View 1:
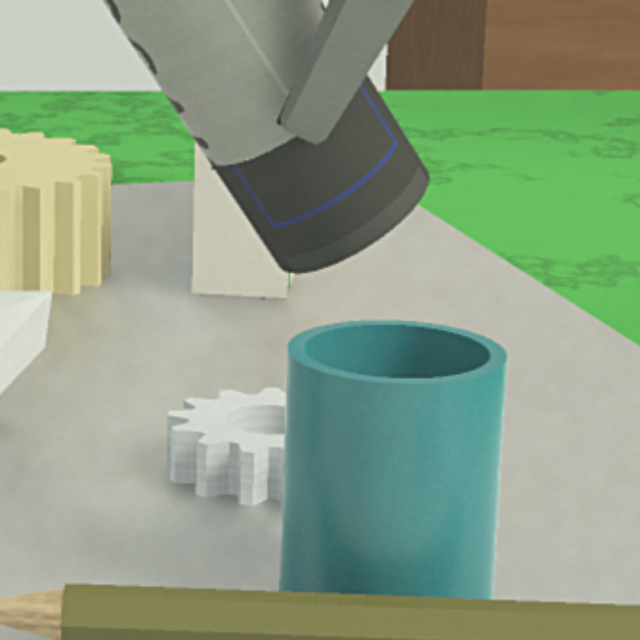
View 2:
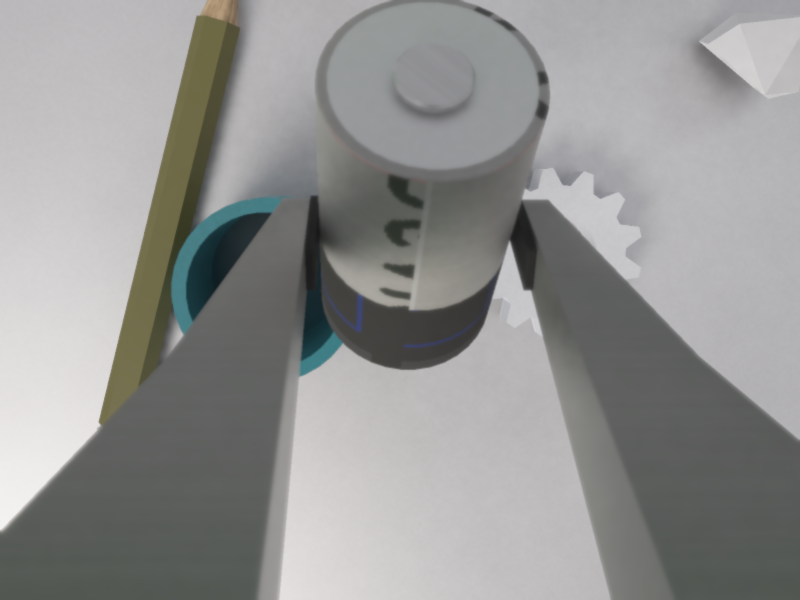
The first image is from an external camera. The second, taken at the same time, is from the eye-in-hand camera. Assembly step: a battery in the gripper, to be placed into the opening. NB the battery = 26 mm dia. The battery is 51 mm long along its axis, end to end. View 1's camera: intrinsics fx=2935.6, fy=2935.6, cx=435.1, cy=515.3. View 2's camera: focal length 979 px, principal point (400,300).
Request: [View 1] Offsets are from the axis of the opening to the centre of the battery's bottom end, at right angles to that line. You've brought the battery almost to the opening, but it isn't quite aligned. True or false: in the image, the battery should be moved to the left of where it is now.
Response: False
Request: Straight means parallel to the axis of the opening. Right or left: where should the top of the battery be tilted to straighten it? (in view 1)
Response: right
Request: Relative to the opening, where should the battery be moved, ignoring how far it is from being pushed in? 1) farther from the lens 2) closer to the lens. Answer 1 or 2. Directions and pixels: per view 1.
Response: 2
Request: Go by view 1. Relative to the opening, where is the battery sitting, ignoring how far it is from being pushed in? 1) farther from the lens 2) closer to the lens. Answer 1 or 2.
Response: 1
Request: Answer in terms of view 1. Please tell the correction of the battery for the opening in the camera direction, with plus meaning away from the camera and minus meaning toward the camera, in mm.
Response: -21.4 mm
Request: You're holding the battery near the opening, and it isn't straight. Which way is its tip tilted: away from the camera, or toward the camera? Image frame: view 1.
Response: away
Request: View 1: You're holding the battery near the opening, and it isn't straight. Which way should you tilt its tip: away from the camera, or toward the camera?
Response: toward
